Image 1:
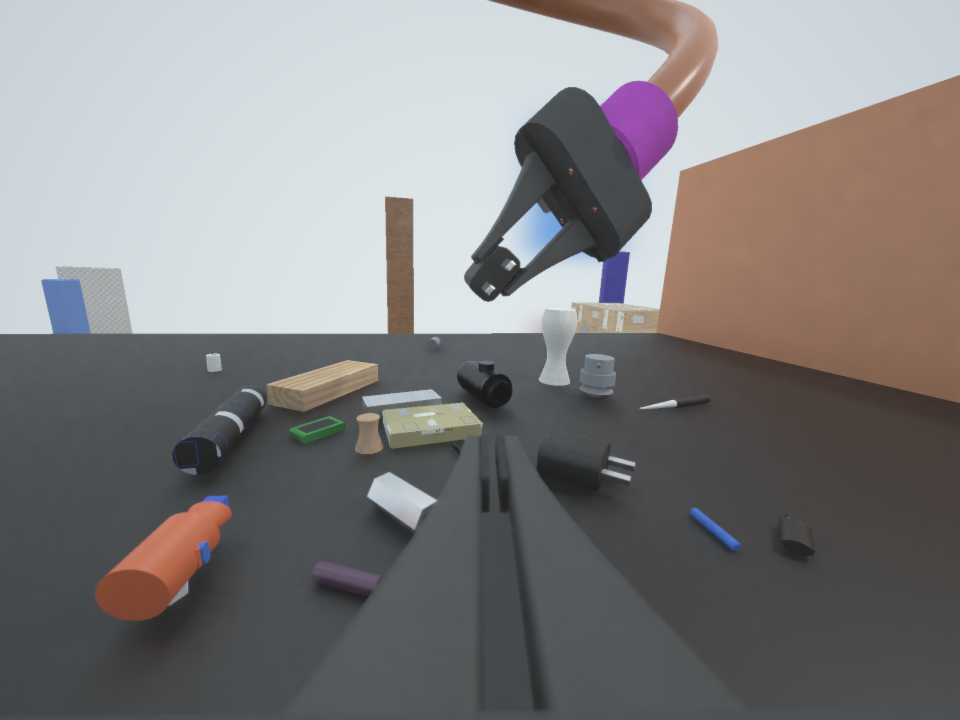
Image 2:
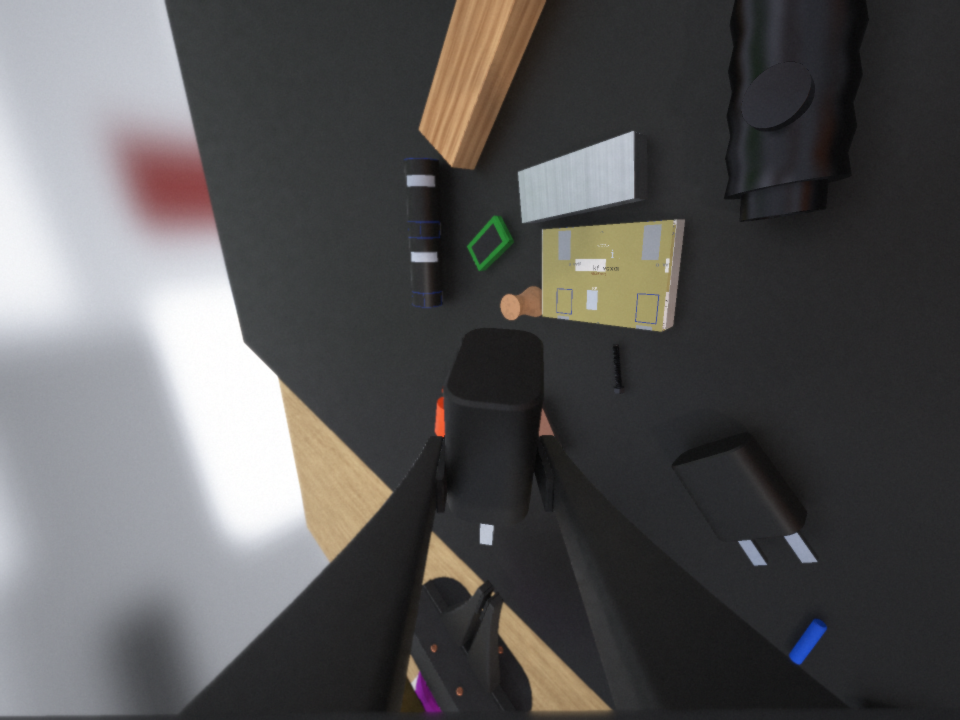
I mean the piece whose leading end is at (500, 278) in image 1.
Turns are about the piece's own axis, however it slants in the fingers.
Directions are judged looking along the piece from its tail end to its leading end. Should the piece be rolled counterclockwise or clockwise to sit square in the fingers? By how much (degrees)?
8° counterclockwise
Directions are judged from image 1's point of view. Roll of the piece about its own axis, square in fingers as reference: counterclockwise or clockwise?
Counterclockwise
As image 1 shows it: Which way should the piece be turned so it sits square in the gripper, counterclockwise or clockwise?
Clockwise
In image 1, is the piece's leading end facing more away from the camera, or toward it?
Toward
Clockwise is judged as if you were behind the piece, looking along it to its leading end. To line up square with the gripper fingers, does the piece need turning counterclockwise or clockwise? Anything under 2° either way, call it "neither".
Counterclockwise
